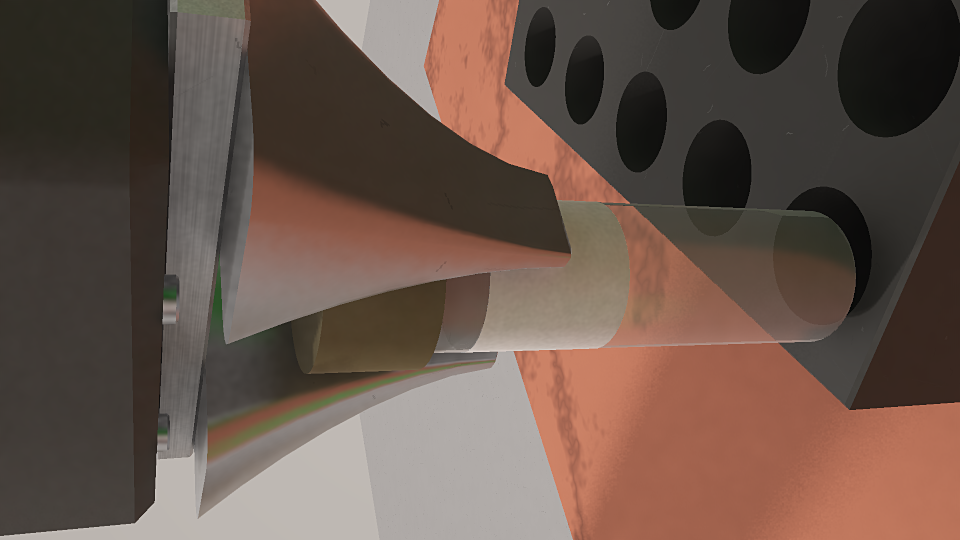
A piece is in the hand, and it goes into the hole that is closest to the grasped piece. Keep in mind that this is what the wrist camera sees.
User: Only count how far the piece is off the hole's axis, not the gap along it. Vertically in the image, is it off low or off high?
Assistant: Low
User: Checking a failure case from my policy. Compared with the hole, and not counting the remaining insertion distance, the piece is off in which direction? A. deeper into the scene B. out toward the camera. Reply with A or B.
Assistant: B
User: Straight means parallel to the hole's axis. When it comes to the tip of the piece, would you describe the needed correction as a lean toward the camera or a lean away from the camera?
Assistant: Toward
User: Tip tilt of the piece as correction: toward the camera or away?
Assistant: As correction, the tip should be tilted 2° toward the camera.
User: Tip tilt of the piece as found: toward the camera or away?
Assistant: As found, the tip is tilted 2° away from the camera.
